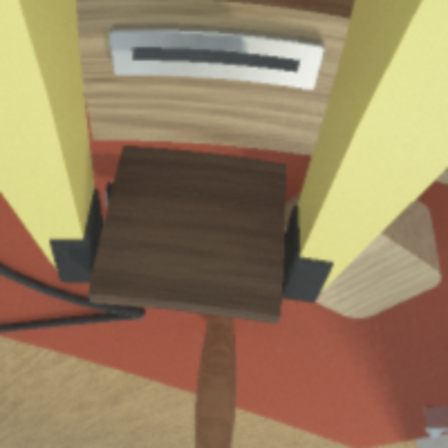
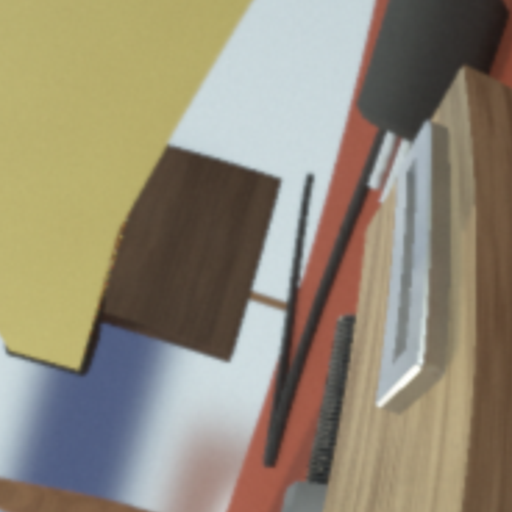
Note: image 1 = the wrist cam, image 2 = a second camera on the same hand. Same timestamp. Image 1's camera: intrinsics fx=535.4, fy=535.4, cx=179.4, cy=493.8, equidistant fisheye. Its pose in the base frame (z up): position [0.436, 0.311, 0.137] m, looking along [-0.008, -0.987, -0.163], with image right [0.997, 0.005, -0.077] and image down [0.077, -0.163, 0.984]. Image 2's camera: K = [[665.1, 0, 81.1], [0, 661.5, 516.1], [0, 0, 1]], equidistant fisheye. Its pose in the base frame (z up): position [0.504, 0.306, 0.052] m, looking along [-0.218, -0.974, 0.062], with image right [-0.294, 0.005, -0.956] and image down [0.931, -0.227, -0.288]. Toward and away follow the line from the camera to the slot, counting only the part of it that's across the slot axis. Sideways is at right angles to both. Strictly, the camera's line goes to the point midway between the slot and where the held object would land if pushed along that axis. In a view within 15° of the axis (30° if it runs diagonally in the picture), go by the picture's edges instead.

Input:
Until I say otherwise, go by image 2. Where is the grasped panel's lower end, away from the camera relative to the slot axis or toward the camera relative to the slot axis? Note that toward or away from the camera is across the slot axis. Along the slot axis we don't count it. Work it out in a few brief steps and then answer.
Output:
Image 2: leading end at (259, 263), slot at (408, 248)
Image 1: leading end at (204, 156), slot at (215, 57)
Let g be the gap along the axis, d the offset away from image 2's camera, and s the offset downward in image 2
s ≈ 10.3 mm
In image 2 it looks 22.1 mm out along the axis: 0.96 g + 0.28 d - 0.01 s = 22.1
In image 1 it looks -0.9 mm across the axis (right is positive): -0.65 d + 0.76 s = -0.9
Solving: g = 19.2 mm, d = 13.4 mm
So: away
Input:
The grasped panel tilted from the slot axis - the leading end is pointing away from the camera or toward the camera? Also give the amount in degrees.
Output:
2° toward
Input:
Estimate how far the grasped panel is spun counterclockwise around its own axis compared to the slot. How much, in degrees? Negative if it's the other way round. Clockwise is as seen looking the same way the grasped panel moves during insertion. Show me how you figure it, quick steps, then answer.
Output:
Across its leading end, its midline runs from (231, 358) to (280, 184)
Matched to the slot, that would run from (232, 357) to (280, 186)
So it's rolled about 1° clockwise
So: -1
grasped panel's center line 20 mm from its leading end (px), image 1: (195, 219)
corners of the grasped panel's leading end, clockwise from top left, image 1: (123, 144), (286, 163), (284, 172), (123, 154)
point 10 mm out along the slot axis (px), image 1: (214, 79)
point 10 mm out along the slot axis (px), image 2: (346, 224)
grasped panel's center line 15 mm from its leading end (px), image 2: (172, 235)
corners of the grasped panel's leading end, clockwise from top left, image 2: (283, 178), (234, 353), (229, 363), (278, 190)
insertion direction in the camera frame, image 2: [0.96, 0.29, -0.06]
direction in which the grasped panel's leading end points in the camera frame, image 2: [0.94, 0.32, -0.09]
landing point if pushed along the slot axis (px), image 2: (367, 300)
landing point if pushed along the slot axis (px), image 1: (208, 107)
